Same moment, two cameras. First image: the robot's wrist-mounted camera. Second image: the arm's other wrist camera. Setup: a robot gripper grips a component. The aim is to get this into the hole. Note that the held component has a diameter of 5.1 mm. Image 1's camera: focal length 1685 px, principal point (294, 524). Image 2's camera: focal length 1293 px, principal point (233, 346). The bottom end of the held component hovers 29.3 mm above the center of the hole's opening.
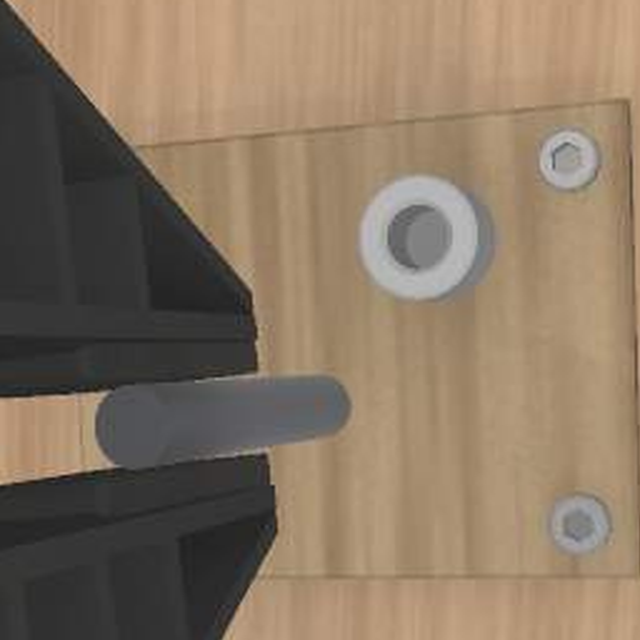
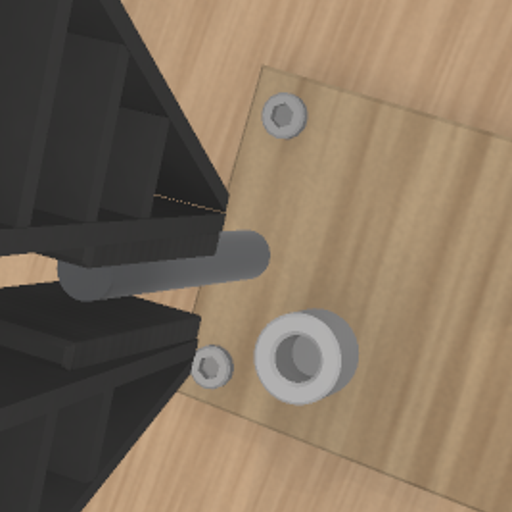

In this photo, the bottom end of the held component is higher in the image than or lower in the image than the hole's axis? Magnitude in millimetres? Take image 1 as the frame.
Lower, 15 mm
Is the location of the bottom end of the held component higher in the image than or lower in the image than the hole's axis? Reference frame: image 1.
Lower
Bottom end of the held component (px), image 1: (320, 406)
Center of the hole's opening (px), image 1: (416, 236)
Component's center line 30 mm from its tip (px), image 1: (166, 423)
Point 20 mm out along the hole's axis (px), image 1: (352, 222)
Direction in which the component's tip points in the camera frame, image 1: [0.33, -0.10, 0.94]
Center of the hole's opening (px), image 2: (296, 359)
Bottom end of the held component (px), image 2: (247, 254)
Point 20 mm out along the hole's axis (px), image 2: (237, 378)
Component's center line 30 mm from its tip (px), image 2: (114, 266)
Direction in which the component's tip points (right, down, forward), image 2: [0.37, -0.10, 0.92]
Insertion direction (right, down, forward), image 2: [0.37, -0.10, 0.92]
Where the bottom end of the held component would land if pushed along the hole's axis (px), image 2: (333, 247)
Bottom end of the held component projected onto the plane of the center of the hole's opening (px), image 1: (418, 395)
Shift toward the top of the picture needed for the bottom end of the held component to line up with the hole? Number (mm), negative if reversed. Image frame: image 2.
-13
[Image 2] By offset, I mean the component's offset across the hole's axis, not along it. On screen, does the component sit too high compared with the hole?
Yes
